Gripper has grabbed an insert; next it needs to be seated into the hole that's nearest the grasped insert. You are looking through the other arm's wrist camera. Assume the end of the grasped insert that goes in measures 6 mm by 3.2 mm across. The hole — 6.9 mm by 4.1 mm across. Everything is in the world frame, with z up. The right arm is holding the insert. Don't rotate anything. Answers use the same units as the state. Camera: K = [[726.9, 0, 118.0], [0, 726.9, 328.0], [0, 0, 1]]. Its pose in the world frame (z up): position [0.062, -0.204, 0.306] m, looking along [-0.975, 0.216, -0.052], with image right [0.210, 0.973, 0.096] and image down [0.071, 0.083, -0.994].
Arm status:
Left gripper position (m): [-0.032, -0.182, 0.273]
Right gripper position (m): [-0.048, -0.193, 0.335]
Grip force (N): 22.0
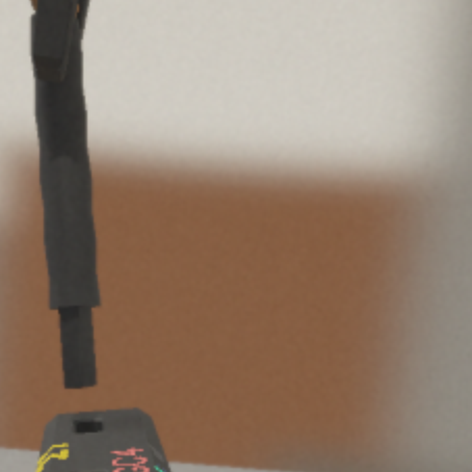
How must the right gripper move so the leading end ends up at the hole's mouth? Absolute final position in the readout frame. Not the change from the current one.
[-0.045, -0.192, 0.330]
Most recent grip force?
22.0 N
